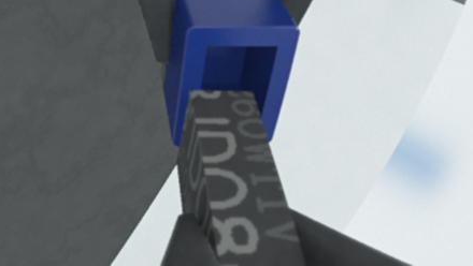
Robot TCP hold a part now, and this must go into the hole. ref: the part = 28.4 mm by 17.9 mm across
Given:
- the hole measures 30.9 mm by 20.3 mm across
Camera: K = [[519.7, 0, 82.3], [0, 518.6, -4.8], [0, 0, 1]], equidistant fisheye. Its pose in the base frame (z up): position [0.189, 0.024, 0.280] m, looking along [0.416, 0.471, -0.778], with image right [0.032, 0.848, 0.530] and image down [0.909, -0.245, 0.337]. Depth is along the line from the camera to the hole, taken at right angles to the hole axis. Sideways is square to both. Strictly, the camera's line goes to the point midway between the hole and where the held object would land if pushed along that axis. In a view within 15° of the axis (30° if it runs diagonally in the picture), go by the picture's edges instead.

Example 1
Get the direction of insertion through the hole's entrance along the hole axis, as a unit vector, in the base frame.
[-0.03, 0.55, -0.83]
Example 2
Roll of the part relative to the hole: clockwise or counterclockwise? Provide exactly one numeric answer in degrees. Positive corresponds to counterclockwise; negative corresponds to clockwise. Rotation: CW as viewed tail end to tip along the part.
-1.3
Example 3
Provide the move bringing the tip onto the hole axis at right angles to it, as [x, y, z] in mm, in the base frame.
[-11.7, 4.4, 3.3]
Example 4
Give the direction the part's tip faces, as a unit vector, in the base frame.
[-0.05, 0.57, -0.82]
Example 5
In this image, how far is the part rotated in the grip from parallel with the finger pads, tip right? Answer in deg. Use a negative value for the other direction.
3.1
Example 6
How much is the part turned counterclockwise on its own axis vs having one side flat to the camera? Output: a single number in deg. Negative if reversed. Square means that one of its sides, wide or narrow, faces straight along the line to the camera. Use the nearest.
-19.1
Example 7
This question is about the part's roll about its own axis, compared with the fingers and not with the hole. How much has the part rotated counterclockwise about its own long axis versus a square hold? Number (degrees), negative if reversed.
-1.3
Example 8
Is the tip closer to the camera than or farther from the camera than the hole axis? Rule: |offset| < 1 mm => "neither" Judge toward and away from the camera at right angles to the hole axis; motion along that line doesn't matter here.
Farther
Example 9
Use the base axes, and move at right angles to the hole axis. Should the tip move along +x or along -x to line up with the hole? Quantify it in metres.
-x, 0.012 m
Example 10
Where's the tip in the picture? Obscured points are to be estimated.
[212, 127]
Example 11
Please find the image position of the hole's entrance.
[234, 91]
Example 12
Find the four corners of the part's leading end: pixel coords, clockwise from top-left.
[192, 91], [247, 92], [229, 158], [179, 158]
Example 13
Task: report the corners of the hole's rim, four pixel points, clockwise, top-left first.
[207, 46], [278, 45], [257, 131], [193, 133]
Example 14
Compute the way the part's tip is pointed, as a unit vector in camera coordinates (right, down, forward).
[0.05, -0.46, 0.89]
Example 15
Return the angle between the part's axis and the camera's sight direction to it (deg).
43.2°
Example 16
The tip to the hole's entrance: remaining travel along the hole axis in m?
0.001 m
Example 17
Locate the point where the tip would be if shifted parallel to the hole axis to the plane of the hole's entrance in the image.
[211, 124]
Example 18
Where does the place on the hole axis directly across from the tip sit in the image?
[235, 94]
